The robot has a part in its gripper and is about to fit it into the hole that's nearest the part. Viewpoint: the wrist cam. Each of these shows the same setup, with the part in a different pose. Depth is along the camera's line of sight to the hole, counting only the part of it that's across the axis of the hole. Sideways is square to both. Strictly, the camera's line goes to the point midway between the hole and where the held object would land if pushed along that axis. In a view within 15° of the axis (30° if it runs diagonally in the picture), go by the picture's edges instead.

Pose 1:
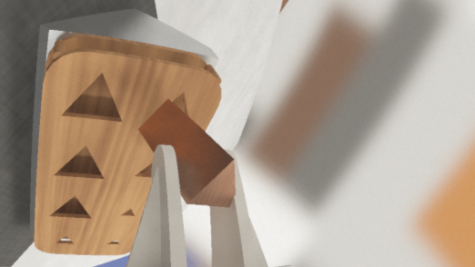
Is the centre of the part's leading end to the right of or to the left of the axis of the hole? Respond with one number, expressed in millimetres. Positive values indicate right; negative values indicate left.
-7.3
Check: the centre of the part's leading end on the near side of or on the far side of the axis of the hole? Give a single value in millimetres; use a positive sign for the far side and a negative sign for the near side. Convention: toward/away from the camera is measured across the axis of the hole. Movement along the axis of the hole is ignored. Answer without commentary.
-5.0
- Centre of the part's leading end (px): [160, 121]
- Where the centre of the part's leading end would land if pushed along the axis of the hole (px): [157, 112]

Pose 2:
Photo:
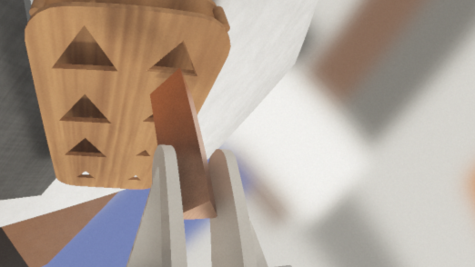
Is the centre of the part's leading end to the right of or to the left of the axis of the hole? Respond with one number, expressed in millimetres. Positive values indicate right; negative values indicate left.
-2.1
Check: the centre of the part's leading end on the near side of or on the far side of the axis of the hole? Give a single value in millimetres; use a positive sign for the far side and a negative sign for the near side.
+6.4
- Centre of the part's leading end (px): [174, 86]
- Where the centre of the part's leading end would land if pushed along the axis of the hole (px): [172, 73]

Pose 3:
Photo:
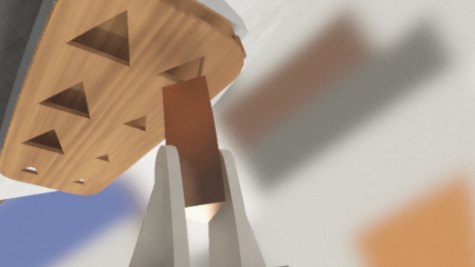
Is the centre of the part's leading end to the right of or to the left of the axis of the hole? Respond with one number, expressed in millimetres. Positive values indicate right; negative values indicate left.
-0.9
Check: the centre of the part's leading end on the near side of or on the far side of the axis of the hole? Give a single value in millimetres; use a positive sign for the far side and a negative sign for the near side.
+2.9
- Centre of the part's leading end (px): [187, 89]
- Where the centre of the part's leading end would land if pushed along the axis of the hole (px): [185, 79]

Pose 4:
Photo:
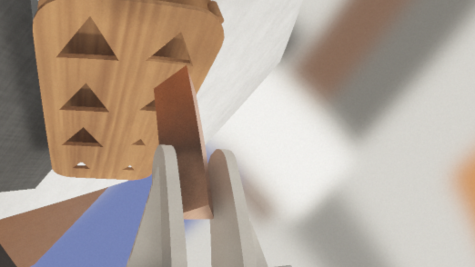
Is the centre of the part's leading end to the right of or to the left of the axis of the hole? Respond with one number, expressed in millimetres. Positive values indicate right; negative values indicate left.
0.0
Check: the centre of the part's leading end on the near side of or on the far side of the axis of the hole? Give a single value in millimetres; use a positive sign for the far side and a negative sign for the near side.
0.0
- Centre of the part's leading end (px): [178, 82]
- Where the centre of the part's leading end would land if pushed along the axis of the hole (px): [173, 53]

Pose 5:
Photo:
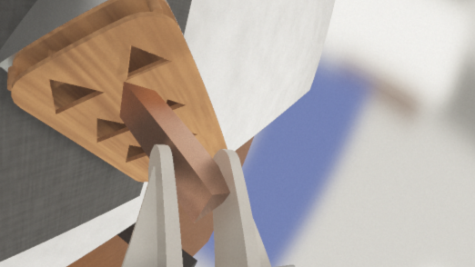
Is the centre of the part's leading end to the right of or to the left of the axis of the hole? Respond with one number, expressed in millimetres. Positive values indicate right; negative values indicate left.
-8.2
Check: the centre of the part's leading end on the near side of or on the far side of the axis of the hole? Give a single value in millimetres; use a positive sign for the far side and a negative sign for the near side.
+2.2
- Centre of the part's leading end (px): [133, 96]
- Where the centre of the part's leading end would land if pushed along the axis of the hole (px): [126, 70]

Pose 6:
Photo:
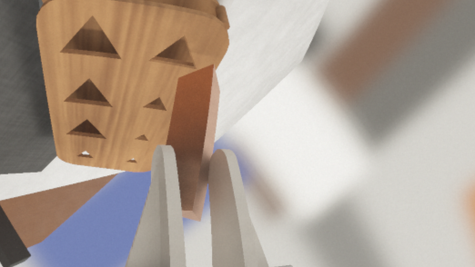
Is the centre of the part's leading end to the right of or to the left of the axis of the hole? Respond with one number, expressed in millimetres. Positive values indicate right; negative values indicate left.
+11.6
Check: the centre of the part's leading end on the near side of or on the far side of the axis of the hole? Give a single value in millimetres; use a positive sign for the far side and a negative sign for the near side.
-2.6
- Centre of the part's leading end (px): [204, 78]
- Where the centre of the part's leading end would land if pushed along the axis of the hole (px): [201, 50]

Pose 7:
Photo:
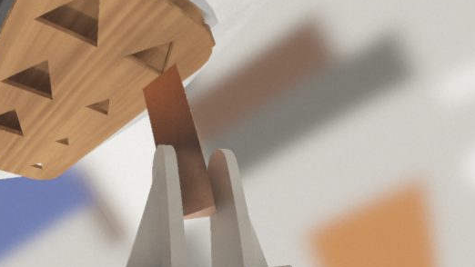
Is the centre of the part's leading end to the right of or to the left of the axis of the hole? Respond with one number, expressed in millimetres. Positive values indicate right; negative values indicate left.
+4.6
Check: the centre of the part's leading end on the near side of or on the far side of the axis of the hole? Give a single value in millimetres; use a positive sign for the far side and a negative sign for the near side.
+1.7
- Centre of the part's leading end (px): [167, 80]
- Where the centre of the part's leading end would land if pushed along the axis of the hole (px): [164, 60]
